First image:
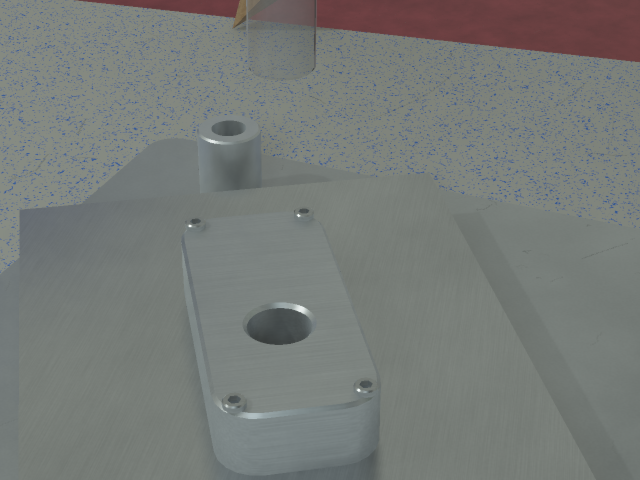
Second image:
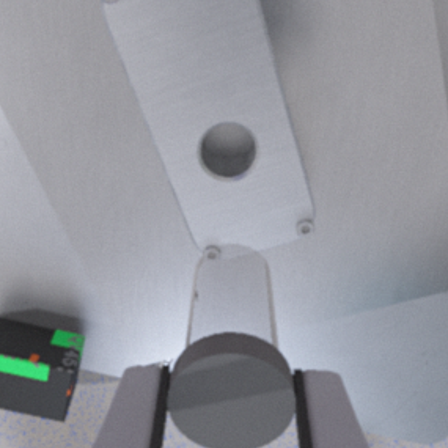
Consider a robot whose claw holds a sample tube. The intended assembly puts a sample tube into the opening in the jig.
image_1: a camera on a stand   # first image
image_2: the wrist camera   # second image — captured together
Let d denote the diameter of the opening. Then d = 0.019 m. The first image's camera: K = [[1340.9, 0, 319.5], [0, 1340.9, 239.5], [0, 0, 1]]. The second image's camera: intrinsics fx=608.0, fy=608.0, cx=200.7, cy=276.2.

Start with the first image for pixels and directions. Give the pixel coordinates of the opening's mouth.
x=279, y=323
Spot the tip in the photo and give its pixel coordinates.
x=281, y=69
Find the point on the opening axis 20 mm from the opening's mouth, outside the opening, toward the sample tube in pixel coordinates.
x=278, y=264
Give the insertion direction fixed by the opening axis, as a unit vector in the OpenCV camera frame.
[0.00, 0.85, 0.52]
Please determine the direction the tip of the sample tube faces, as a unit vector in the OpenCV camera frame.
[-0.01, 0.88, 0.48]
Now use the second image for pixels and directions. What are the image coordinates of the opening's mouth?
x=228, y=152
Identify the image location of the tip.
x=232, y=276
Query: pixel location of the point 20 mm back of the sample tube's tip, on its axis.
x=231, y=325
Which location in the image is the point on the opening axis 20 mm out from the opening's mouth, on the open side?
x=227, y=175
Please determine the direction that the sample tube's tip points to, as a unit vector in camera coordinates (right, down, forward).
[0.05, -0.49, 0.87]
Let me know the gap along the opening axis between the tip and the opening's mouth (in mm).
80
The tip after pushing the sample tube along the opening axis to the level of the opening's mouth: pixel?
x=233, y=152
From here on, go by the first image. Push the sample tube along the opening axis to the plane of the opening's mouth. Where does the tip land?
x=285, y=323
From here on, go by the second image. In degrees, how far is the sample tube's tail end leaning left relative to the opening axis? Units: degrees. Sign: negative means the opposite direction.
0.0
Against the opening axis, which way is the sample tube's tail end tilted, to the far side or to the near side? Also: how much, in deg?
2.6° to the near side
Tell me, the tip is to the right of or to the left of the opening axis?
right
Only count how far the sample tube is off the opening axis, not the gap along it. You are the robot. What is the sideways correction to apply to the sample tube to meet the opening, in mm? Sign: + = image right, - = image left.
-2 mm
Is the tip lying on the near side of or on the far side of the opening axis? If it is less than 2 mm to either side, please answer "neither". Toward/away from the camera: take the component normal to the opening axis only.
neither
